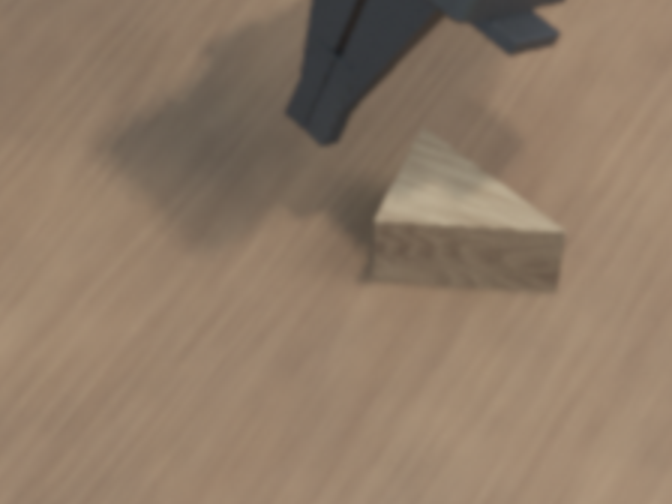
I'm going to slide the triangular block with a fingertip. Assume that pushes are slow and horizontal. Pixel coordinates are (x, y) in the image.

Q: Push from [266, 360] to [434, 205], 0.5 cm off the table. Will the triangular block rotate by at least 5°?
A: Yes
